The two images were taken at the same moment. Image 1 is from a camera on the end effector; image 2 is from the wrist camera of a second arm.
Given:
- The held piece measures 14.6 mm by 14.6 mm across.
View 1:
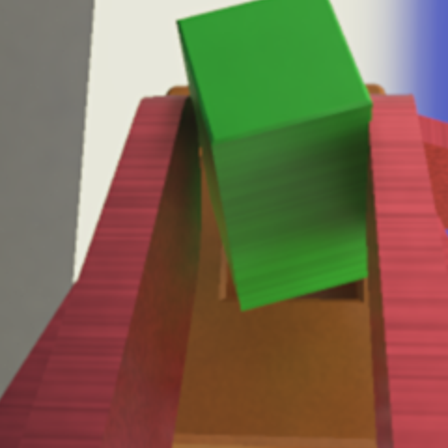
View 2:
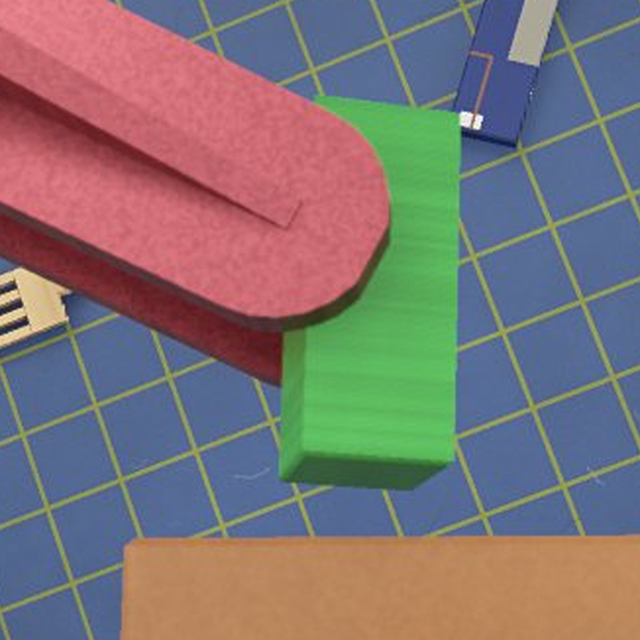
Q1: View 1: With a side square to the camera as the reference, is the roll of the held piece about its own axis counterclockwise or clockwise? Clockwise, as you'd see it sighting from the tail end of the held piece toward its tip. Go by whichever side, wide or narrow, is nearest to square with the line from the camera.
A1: Counterclockwise
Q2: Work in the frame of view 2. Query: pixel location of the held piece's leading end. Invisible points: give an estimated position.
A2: (361, 474)
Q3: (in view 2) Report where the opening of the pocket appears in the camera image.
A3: (404, 554)
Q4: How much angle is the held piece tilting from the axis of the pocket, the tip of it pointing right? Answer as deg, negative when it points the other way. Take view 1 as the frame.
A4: 0
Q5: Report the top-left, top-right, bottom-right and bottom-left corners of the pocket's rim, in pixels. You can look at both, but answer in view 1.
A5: (230, 178), (354, 178), (358, 297), (225, 295)
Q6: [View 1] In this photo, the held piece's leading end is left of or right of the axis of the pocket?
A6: Left
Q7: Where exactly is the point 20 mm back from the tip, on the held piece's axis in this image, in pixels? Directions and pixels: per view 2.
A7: (367, 281)
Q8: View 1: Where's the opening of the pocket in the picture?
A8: (291, 235)
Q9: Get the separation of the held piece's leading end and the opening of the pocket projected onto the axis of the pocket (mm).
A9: 8.0
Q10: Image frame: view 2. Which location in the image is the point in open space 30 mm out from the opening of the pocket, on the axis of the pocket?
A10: (405, 261)
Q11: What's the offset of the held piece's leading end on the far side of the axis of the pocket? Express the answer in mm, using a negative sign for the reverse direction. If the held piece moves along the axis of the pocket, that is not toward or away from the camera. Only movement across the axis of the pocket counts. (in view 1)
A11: -4.2
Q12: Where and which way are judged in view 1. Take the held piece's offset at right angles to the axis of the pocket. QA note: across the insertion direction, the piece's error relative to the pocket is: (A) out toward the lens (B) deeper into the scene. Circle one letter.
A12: A
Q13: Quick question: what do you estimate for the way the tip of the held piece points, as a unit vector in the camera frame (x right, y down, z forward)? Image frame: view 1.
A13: [0.10, 0.62, 0.78]
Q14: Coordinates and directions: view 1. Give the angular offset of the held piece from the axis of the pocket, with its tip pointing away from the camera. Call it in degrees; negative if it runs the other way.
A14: -1
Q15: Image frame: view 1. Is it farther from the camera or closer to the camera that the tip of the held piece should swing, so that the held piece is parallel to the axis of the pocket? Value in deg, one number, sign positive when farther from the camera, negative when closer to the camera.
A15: 1
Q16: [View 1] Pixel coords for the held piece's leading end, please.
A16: (286, 238)
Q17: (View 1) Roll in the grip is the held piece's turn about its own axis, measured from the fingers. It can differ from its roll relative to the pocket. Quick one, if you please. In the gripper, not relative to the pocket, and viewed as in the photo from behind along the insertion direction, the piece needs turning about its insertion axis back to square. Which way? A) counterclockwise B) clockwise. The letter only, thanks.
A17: B
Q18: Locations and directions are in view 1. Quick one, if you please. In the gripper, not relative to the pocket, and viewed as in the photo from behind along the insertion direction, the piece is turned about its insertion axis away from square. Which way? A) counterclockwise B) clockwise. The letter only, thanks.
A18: A
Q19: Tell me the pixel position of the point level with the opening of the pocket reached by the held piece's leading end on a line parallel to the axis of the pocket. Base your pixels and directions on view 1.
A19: (289, 267)
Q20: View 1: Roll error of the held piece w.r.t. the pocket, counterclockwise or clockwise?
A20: Counterclockwise
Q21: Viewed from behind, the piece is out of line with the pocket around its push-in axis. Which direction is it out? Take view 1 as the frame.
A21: Counterclockwise
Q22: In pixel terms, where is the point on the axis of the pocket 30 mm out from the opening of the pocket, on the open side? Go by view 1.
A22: (280, 105)
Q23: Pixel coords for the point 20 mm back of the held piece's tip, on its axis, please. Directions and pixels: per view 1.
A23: (278, 147)
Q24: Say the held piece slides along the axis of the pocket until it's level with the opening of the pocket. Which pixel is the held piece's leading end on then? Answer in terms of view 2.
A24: (361, 554)
